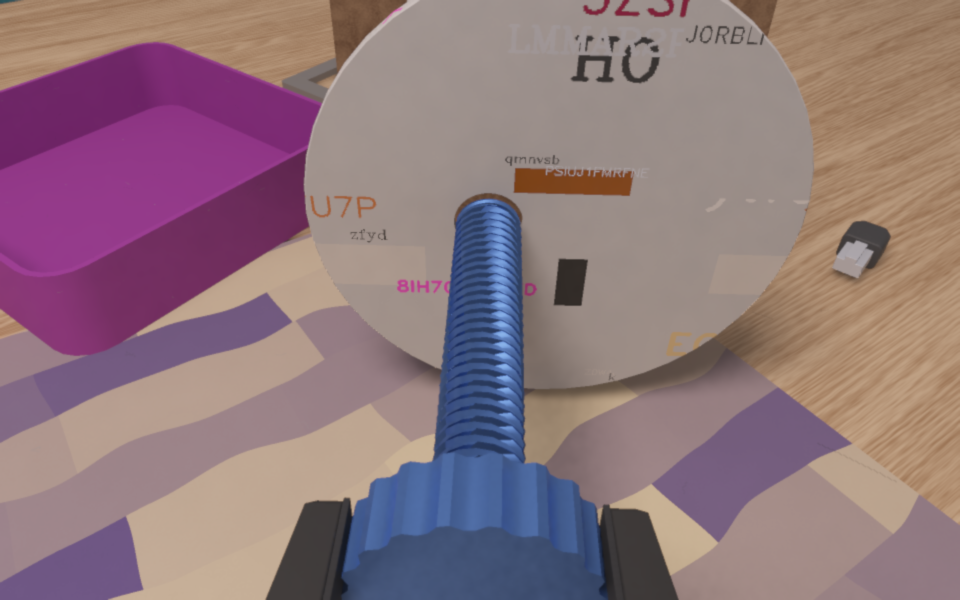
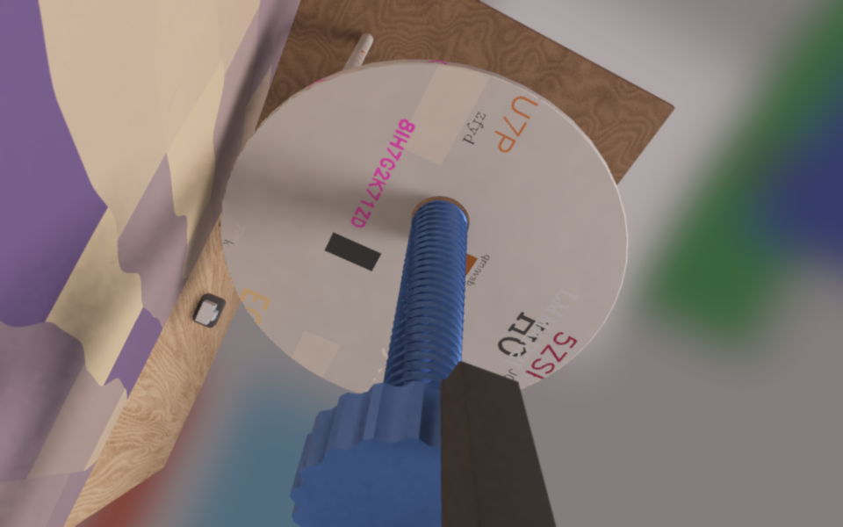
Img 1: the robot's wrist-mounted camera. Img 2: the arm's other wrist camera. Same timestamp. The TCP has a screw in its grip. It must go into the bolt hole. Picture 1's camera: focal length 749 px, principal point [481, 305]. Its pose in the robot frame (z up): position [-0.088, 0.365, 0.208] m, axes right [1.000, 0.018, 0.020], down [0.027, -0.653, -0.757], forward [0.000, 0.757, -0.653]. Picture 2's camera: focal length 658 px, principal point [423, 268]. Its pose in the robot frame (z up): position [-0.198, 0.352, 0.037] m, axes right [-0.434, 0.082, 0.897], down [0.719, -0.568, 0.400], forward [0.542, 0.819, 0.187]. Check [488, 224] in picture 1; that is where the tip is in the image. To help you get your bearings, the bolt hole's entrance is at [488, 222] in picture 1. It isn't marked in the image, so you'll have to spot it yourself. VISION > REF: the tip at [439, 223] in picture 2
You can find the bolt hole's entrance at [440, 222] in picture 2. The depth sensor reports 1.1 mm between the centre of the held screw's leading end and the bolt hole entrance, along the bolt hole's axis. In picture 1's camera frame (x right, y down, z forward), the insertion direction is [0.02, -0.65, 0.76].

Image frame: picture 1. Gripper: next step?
It's lined up and straight, so slide it straight in.

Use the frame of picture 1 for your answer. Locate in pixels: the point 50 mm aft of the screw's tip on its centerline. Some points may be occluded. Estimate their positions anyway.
[483, 339]

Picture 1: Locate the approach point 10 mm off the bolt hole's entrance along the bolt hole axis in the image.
[488, 242]

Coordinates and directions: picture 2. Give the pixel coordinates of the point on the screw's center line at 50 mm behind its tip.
[430, 311]

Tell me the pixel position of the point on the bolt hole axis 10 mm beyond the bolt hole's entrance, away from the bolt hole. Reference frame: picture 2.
[438, 237]

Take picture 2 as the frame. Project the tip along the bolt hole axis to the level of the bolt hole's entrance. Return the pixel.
[439, 222]

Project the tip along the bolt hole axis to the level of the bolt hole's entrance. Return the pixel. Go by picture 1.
[488, 222]
